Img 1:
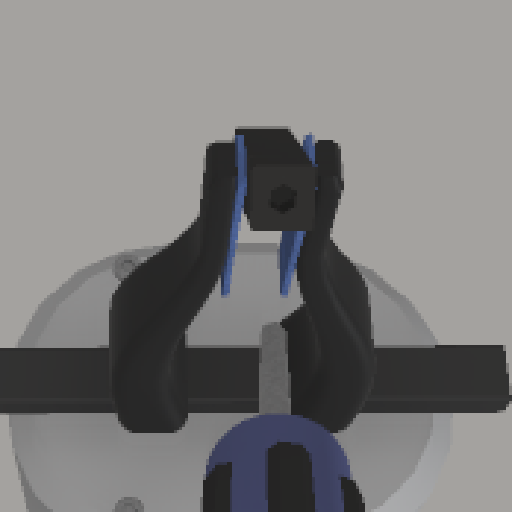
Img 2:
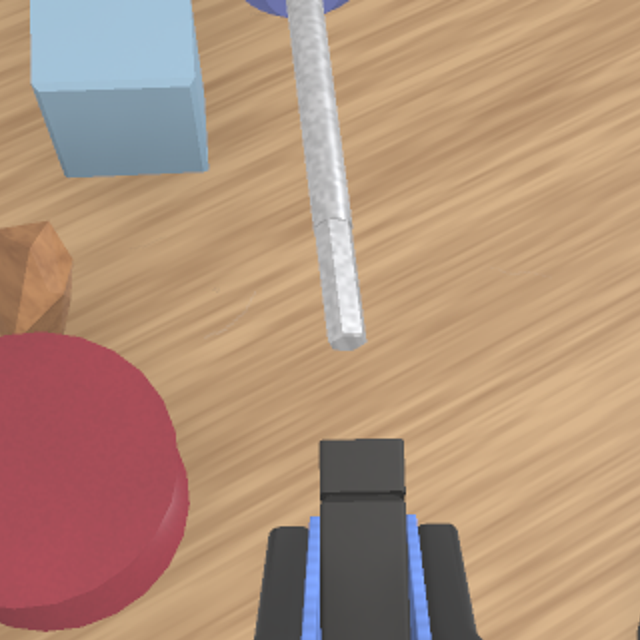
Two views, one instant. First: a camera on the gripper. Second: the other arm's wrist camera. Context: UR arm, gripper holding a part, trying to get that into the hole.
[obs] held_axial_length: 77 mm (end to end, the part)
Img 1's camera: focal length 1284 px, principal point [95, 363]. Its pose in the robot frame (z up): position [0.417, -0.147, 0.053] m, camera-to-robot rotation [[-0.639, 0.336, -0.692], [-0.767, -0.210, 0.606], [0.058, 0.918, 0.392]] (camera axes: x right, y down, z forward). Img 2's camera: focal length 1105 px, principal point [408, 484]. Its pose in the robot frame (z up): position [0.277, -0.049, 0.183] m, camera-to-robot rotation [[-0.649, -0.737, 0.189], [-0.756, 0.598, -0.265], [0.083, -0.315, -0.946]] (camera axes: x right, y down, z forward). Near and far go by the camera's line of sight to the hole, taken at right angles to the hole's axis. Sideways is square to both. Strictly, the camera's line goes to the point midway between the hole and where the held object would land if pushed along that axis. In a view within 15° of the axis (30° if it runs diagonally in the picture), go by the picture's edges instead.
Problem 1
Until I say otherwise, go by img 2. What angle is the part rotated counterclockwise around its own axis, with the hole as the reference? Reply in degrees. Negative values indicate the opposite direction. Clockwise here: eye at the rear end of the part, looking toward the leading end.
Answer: -12
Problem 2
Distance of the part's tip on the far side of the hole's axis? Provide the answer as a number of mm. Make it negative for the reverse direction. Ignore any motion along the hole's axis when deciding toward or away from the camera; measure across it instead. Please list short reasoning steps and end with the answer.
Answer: Img 2: leading end at [347, 343], hole at [361, 455]
Img 1: leading end at [272, 333], hole at [283, 198]
Let g be the gap along the axis, d the offset away from img 2's camera, and s the offset to the right in img 2
s ≈ -1.0 mm
In img 2 it looks 8.5 mm out along the axis: 0.93 g - 0.38 d = 8.5
In img 1 it looks 13.0 mm out along the axis: 0.26 g - 0.85 d + 0.45 s = 13.0
Solving: g = 3.1 mm, d = -14.9 mm
Answer: -14.9
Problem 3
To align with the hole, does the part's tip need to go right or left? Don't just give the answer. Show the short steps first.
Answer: Leading end at [347, 343], hole at [361, 455]
Gap along the axis ≈ 3.1 mm
Pushed straight in, it lands at [348, 380]
Its miss has a component of 11.9 px left
Scale that way ≈ 12.48 px/mm
Offset = 11.9 / 12.48 = 1.0 mm
Answer: right
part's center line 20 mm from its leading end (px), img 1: [275, 403]
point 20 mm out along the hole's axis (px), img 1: [307, 247]
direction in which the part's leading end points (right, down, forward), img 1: [0.12, -0.37, 0.92]
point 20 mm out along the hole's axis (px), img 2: [357, 257]
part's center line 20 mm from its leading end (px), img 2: [319, 123]
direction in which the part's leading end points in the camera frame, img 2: [0.13, 0.93, -0.33]
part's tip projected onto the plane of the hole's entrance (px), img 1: [269, 324]
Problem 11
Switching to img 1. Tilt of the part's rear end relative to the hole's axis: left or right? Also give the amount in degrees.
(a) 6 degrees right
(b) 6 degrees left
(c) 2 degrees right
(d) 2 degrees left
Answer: b
